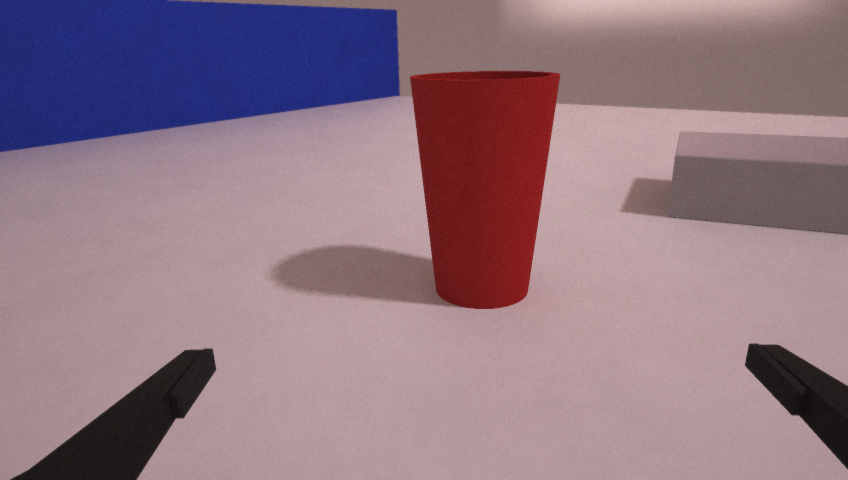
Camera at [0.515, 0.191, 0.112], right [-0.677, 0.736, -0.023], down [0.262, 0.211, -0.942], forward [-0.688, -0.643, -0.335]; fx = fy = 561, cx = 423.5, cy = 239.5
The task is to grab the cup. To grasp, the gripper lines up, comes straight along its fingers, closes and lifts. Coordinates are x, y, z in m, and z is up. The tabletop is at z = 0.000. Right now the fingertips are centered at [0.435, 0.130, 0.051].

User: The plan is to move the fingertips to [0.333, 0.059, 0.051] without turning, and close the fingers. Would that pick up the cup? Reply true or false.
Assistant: false

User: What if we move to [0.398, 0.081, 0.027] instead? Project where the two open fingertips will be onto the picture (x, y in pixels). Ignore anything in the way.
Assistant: [257, 323] and [593, 319]

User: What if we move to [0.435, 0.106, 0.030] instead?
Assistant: [178, 397] and [619, 394]

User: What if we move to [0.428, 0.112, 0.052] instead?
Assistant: [202, 315] and [665, 310]

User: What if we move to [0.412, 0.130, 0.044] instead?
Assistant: [308, 341] and [766, 337]

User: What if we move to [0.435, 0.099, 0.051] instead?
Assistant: [152, 314] and [601, 309]

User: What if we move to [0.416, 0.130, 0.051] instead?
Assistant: [293, 324] and [769, 319]
